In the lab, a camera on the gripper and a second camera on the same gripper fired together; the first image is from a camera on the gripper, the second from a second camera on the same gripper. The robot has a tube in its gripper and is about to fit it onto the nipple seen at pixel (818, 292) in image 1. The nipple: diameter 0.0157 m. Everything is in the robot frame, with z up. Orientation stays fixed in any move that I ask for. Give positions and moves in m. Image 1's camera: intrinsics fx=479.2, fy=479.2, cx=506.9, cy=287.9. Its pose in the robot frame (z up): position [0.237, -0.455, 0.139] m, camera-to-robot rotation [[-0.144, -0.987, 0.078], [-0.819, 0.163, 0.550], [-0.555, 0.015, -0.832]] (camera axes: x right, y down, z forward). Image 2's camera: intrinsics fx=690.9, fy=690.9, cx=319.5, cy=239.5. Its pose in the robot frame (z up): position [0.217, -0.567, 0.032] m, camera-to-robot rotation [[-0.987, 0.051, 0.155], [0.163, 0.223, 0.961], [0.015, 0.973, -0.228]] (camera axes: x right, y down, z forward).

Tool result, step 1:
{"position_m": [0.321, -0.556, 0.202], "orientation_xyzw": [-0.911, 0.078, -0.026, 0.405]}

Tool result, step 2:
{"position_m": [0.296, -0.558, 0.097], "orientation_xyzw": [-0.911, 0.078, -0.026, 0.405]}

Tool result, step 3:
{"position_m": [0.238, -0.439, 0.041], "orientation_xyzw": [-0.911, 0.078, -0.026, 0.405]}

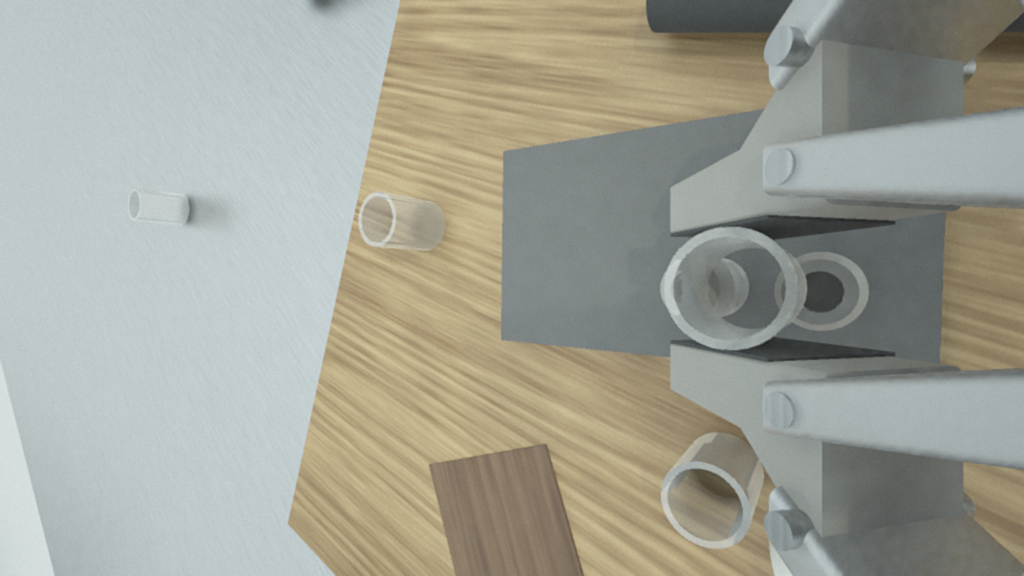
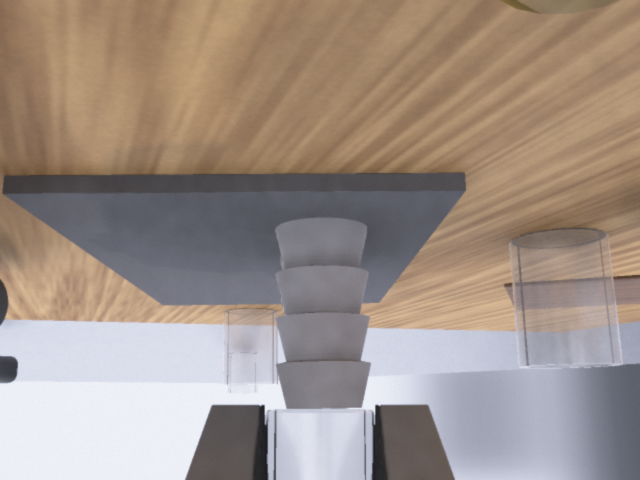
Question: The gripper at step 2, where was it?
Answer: [0.296, -0.558, 0.097]
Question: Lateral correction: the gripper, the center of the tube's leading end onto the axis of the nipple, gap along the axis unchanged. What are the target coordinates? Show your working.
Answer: Now at [0.238, -0.439, 0.041]
Move by [-0.003, -0.011, 0.000]
x: 0.238 - 0.003 = 0.235
y: -0.439 - 0.011 = -0.450
z: 0.041 + 0.000 = 0.041
Answer: [0.235, -0.450, 0.041]
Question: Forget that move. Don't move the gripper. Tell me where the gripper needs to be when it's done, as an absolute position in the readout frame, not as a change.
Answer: [0.238, -0.439, 0.041]
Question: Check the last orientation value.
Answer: [-0.911, 0.078, -0.026, 0.405]
